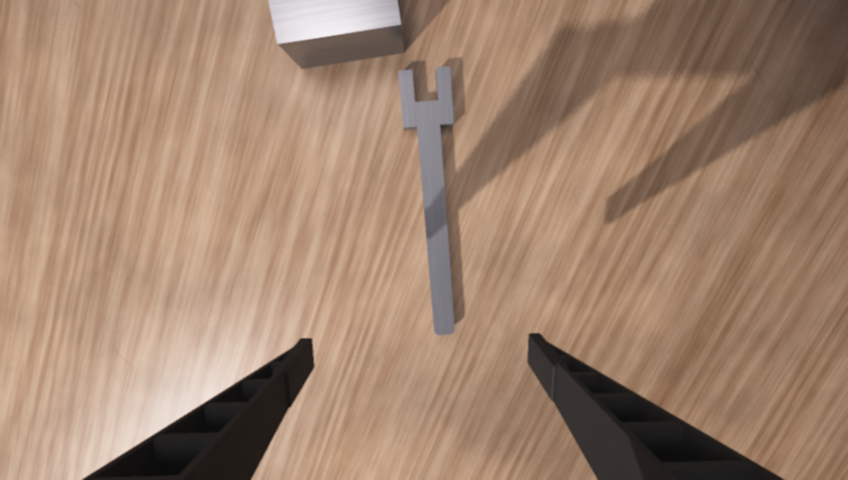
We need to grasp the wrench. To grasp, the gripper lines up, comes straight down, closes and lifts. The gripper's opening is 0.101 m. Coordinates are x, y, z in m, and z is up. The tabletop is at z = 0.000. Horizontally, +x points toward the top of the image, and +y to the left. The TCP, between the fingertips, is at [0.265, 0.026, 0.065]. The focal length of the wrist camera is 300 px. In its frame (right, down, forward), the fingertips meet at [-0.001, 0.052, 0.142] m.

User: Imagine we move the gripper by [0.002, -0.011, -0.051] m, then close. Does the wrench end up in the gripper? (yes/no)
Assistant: no

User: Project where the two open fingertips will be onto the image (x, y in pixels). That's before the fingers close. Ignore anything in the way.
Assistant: [358, 306] and [516, 303]

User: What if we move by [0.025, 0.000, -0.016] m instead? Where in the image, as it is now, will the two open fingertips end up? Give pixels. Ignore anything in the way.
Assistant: [321, 290] and [519, 286]

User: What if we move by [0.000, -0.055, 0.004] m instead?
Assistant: [431, 356] and [648, 351]

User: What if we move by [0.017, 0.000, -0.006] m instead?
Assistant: [315, 314] and [525, 310]

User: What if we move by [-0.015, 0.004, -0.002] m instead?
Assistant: [308, 379] and [515, 374]
